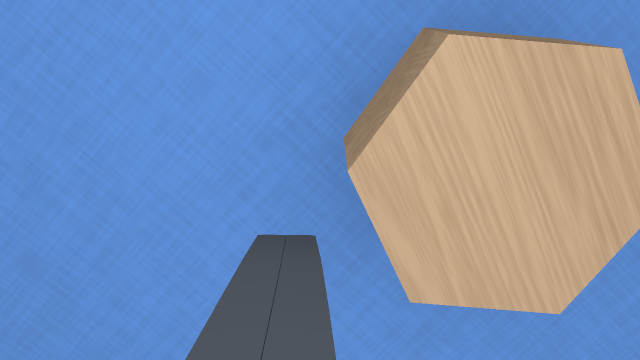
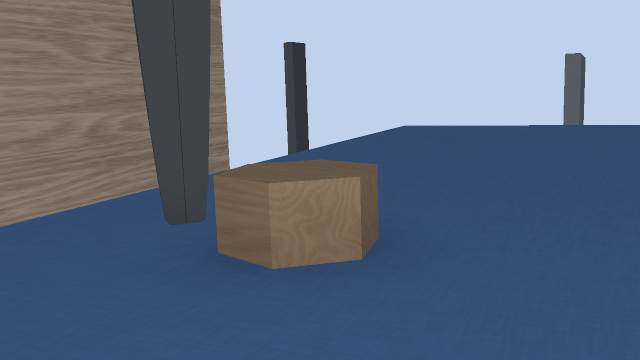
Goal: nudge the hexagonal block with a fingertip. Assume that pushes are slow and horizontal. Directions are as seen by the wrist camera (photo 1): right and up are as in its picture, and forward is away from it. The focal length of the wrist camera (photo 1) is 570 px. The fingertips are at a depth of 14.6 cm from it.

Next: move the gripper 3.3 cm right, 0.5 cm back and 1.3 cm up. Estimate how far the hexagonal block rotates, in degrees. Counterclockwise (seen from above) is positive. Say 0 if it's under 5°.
0
